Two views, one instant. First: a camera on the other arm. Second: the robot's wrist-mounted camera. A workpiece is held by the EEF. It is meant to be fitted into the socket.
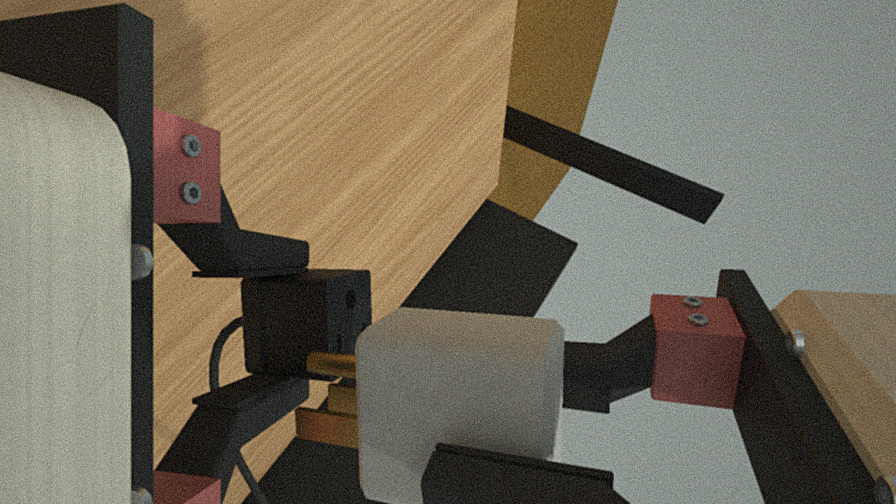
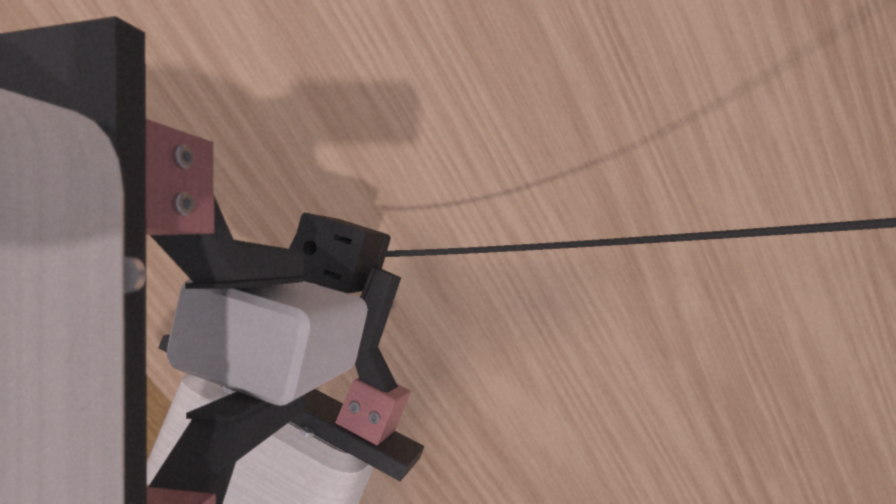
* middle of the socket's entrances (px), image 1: (351, 321)
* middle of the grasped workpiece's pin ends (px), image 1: (312, 386)
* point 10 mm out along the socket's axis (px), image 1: (386, 324)
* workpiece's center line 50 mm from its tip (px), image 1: (538, 418)
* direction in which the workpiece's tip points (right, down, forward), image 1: [-0.95, -0.04, 0.30]
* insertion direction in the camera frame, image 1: [-0.95, -0.01, 0.31]
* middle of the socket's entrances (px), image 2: (324, 252)
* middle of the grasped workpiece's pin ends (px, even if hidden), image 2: (335, 314)
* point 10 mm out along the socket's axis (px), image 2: (309, 252)
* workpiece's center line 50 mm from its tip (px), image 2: (241, 338)
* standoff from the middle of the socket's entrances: 0 mm
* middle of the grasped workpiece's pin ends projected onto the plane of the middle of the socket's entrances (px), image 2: (335, 314)
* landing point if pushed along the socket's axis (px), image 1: (311, 386)
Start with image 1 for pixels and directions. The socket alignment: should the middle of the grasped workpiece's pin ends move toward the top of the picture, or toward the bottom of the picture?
up
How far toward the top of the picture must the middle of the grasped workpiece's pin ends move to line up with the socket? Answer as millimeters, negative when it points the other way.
16
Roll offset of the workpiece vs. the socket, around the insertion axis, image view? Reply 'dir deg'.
ccw 3
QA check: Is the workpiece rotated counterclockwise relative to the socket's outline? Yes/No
Yes
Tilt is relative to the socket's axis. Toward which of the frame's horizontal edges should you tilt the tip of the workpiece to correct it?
Toward the bottom edge
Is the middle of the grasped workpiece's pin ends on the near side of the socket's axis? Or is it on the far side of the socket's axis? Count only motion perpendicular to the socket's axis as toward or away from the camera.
near side
